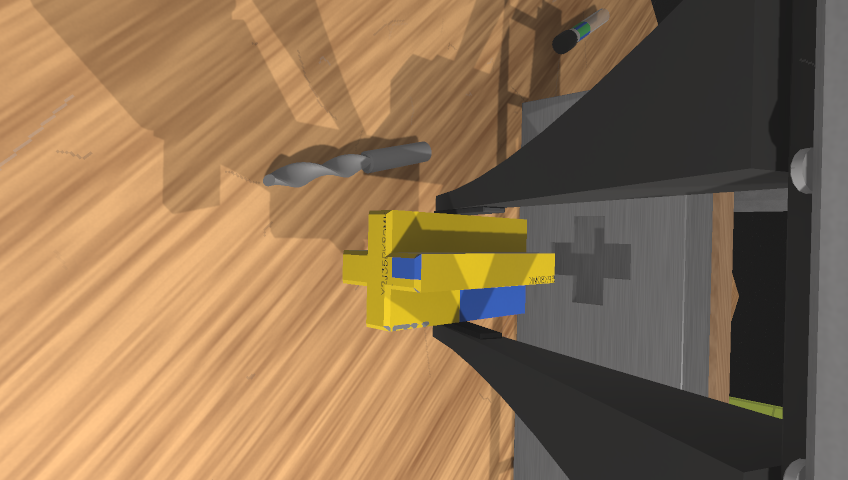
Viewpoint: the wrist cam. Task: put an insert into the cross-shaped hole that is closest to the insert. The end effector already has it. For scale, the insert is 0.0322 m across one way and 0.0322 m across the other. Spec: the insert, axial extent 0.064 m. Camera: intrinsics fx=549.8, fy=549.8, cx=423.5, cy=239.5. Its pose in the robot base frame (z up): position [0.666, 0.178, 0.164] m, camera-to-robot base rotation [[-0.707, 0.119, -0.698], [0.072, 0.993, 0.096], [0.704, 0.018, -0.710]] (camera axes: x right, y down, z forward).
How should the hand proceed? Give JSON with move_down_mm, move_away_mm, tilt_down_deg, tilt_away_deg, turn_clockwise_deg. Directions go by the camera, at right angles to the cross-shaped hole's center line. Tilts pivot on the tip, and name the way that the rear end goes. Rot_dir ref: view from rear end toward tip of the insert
{"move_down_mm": -1.5, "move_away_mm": -0.1, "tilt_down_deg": 0, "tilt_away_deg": 0, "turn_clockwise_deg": 0}

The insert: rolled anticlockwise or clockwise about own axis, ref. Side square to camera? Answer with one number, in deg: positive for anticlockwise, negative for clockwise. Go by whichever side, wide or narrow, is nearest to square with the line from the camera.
-4

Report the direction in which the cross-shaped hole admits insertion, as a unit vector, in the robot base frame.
[-0.99, 0.13, 0.00]

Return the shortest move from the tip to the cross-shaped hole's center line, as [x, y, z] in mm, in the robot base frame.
[-0.2, -1.5, -0.1]

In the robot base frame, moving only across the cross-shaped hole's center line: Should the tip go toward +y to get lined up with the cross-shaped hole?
no

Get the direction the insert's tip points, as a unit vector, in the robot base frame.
[-0.99, 0.13, 0.00]

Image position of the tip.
(516, 265)

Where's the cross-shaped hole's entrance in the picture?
(588, 259)

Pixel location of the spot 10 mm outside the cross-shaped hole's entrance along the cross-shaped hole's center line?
(575, 260)

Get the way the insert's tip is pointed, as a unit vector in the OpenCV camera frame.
[0.71, 0.02, 0.71]

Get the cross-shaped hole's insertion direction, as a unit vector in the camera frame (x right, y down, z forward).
[0.71, 0.02, 0.70]

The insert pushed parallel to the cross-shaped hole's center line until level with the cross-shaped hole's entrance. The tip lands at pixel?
(588, 263)

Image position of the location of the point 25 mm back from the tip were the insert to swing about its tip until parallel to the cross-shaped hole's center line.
(470, 266)
